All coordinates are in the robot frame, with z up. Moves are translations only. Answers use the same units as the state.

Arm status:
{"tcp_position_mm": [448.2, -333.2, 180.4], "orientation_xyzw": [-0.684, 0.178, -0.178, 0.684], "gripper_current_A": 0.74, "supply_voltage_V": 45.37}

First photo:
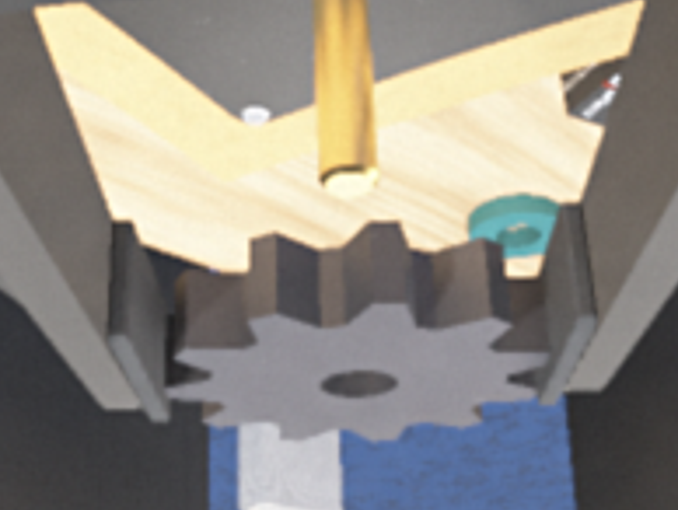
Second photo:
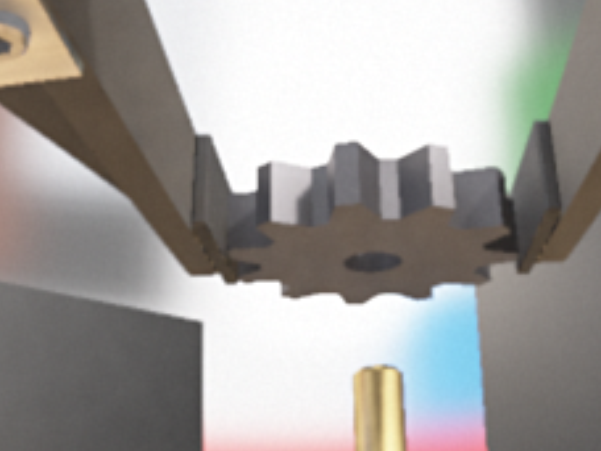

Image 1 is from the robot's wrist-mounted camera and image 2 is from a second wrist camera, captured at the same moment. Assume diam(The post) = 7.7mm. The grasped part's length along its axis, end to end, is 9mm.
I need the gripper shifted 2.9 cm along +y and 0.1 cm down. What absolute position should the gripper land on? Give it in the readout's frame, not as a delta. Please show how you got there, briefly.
Now at [448.2, -333.2, 180.4]
Move by [0.0, 29.0, -1.0]
x: 448.2 + 0.0 = 448.2
y: -333.2 + 29.0 = -304.2
z: 180.4 - 1.0 = 179.4
=> [448.2, -304.2, 179.4]
